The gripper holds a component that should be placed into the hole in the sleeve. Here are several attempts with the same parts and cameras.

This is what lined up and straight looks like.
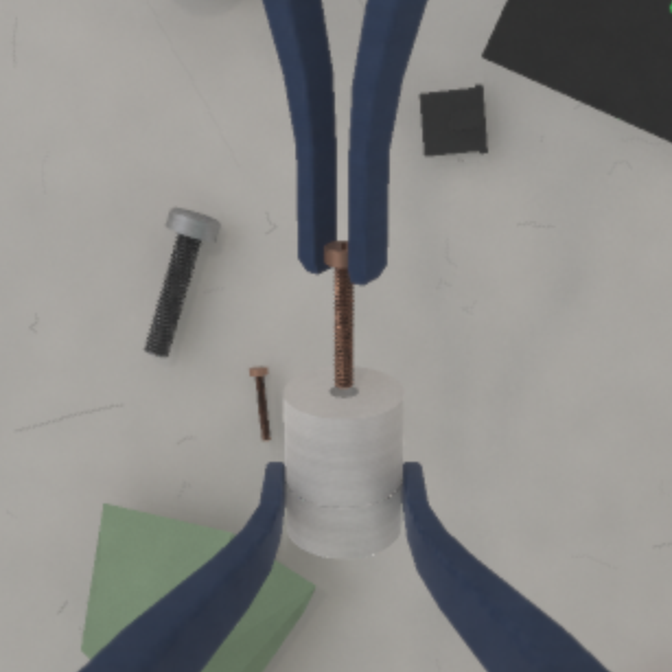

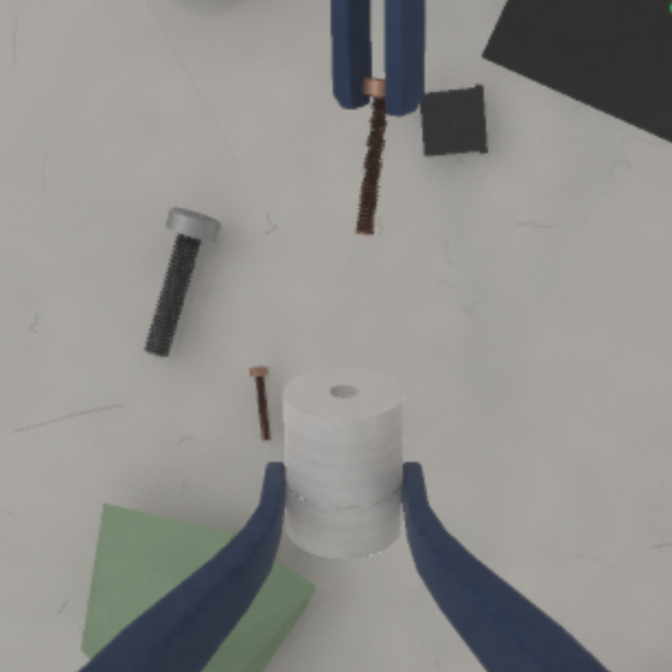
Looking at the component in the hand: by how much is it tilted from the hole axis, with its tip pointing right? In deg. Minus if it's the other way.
-7
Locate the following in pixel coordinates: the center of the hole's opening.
[343, 391]
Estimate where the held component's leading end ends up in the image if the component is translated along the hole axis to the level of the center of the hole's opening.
[363, 380]
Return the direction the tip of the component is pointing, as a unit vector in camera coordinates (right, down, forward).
[-0.12, 0.96, 0.25]
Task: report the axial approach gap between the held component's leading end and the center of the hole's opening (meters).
0.024

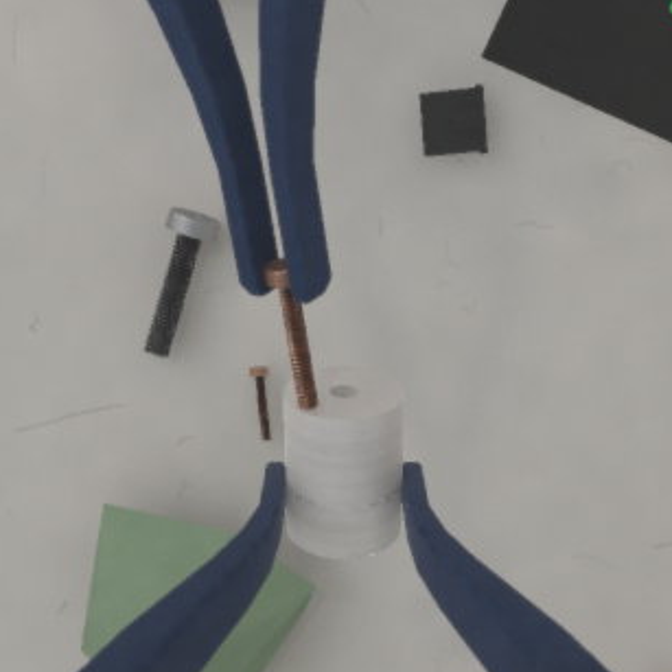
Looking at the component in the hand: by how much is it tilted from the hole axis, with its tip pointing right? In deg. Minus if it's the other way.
8
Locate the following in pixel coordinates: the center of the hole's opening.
[343, 391]
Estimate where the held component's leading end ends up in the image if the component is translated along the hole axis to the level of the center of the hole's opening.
[309, 416]
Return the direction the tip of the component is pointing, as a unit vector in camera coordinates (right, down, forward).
[0.14, 0.89, 0.43]
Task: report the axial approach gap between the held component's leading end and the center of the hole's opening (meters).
0.002

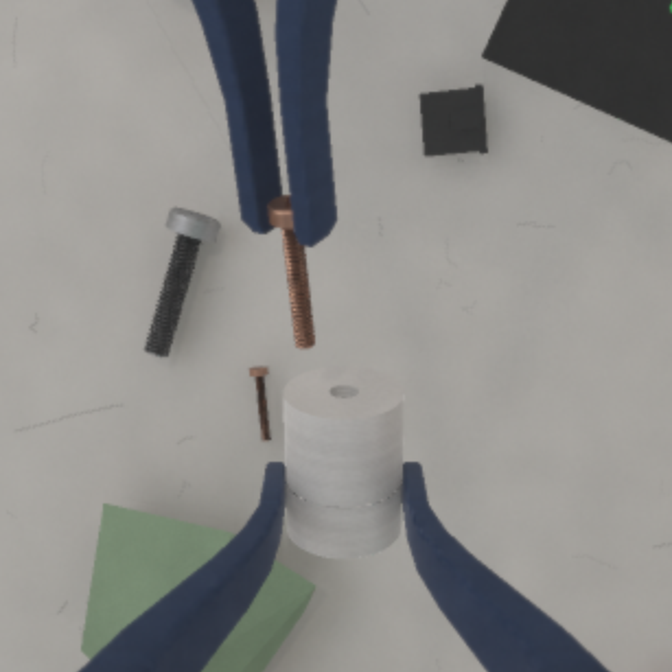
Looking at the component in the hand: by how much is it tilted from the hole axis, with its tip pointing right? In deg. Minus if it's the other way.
5
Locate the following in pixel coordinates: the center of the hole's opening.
[343, 391]
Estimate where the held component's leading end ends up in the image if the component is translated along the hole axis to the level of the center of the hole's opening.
[306, 412]
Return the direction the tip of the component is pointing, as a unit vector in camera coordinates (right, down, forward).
[0.08, 0.83, 0.55]
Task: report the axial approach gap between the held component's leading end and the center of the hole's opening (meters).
0.011

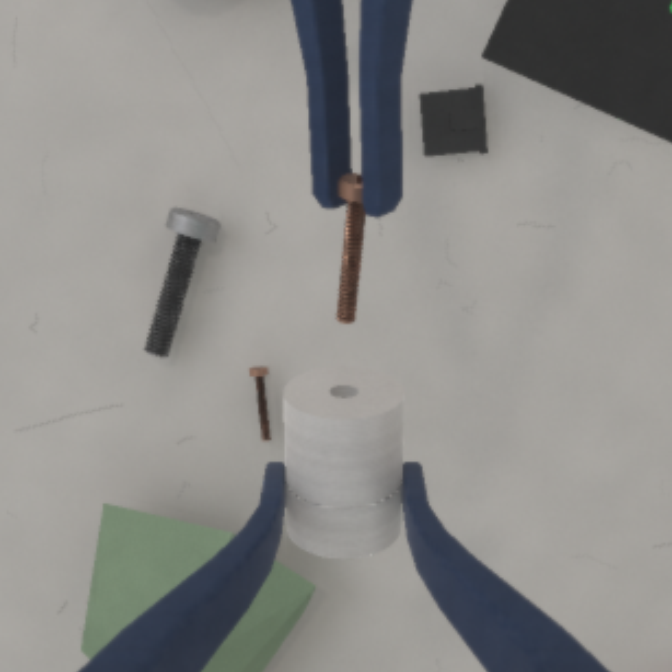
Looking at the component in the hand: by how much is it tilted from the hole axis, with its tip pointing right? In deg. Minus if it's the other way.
-5
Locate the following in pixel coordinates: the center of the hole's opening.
[343, 391]
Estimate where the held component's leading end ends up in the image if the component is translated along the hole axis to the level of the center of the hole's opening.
[345, 383]
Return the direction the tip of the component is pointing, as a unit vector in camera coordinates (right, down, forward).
[-0.09, 0.88, 0.47]
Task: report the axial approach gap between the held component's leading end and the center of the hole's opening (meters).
0.010

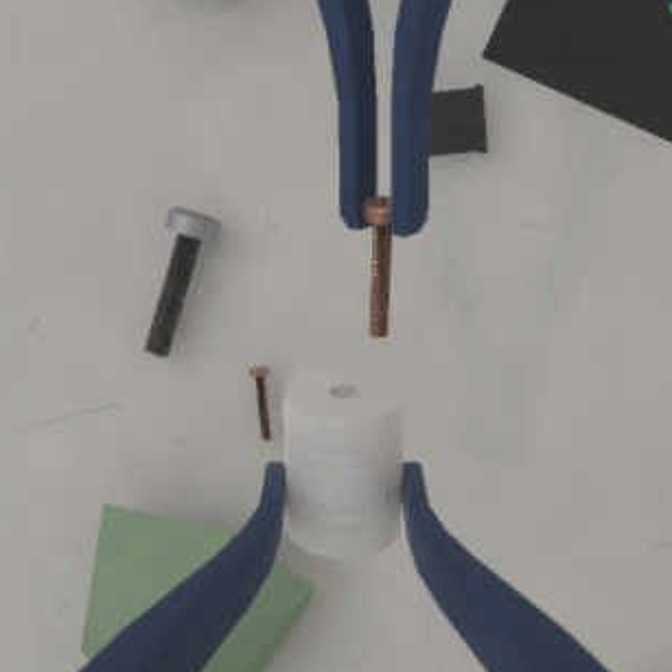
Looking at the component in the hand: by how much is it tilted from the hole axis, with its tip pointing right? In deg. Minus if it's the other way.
-1
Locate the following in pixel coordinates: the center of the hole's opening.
[343, 391]
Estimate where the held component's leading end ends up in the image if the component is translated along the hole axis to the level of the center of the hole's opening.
[378, 369]
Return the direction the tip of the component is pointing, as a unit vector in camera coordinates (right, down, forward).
[-0.02, 0.86, 0.51]
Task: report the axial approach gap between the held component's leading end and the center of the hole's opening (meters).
0.006
